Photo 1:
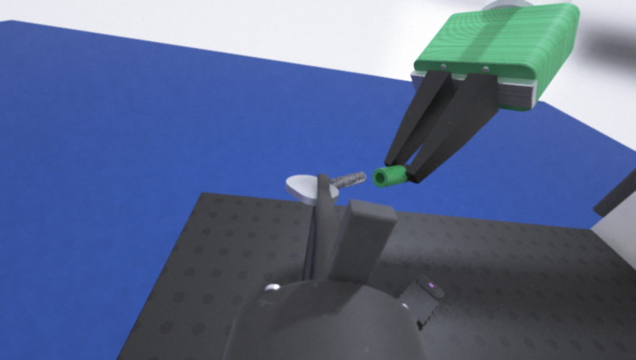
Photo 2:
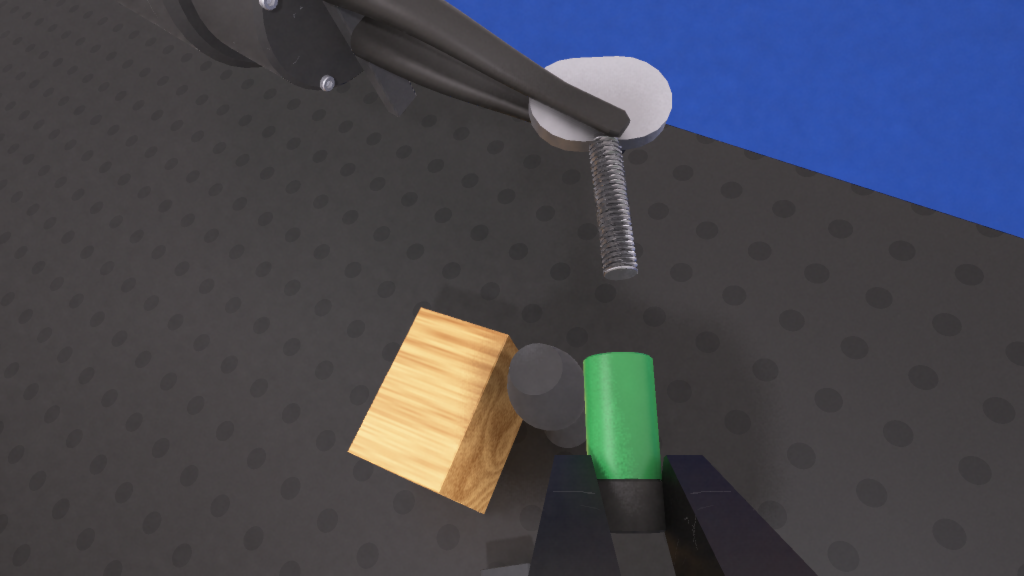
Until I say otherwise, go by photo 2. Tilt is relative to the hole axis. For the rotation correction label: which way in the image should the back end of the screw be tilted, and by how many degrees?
Right, 3°
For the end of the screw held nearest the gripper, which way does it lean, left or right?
left
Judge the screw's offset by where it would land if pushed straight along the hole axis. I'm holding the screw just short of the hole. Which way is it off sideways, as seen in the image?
Right.
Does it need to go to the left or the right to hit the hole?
left
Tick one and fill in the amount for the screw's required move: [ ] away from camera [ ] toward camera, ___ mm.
Away from camera, 2.4 mm
